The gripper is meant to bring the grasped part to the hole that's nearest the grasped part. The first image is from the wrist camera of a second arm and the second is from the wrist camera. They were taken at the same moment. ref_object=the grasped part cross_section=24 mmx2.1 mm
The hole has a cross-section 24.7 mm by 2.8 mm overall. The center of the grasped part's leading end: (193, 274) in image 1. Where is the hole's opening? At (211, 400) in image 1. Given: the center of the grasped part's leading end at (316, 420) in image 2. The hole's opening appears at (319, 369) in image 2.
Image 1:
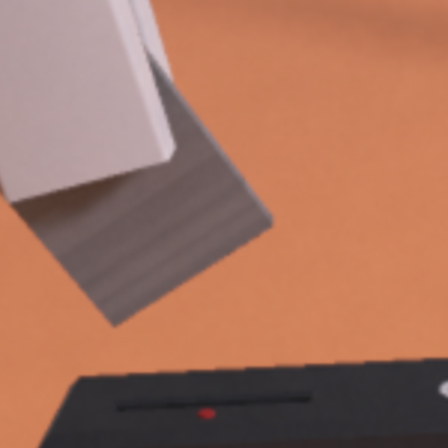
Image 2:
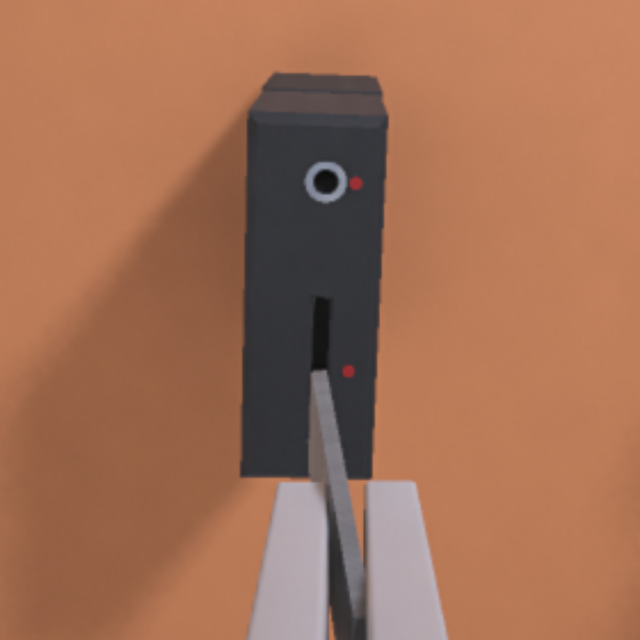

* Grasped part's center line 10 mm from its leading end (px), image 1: (142, 210)
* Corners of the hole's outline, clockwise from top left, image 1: (115, 401), (310, 391), (308, 400), (112, 410)
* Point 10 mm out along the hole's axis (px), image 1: (201, 323)
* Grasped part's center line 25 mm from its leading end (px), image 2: (346, 599)
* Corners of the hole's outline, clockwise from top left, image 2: (313, 298), (330, 299), (325, 439), (308, 438)
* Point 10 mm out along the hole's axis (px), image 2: (317, 399)
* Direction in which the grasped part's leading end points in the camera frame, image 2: [-0.19, -0.60, 0.77]
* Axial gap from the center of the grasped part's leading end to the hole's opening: 16.2 mm
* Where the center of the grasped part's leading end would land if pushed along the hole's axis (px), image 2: (319, 370)
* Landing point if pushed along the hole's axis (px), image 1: (210, 401)
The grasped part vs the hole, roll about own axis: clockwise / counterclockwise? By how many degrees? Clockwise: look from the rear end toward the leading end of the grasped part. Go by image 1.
Counterclockwise, 2°
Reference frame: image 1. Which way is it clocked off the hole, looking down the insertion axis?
Counterclockwise
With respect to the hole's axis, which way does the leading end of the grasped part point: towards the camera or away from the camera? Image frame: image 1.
Away
